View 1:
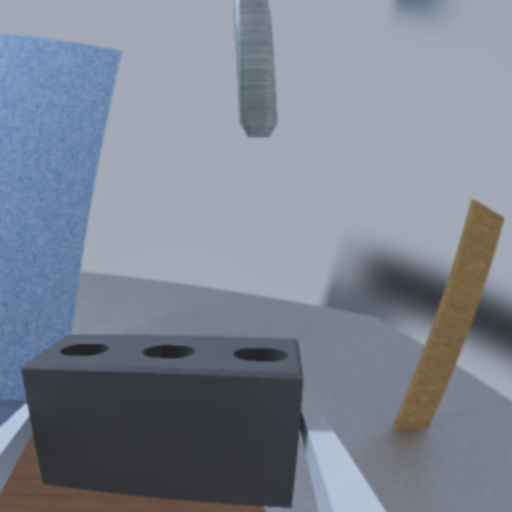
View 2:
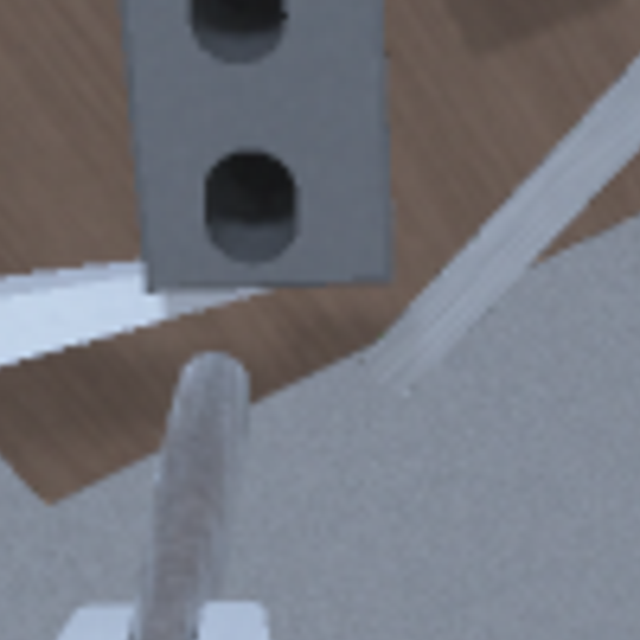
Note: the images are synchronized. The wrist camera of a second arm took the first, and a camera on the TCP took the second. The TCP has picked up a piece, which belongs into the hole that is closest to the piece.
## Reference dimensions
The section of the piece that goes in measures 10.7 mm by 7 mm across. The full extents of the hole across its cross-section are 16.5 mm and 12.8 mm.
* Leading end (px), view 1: (258, 136)
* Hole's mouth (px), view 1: (260, 354)
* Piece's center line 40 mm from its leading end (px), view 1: (251, 9)
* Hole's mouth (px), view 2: (251, 207)
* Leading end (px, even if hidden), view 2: (218, 385)
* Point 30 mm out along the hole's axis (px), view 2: (235, 279)
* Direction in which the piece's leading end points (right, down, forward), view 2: [0.09, -0.48, 0.87]
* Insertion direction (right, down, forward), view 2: [0.10, -0.48, 0.87]
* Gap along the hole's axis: 64 mm
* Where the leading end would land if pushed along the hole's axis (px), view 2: (254, 206)
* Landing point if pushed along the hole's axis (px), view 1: (260, 353)

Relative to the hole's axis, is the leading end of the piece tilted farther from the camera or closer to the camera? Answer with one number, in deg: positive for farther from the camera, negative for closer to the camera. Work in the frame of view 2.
0
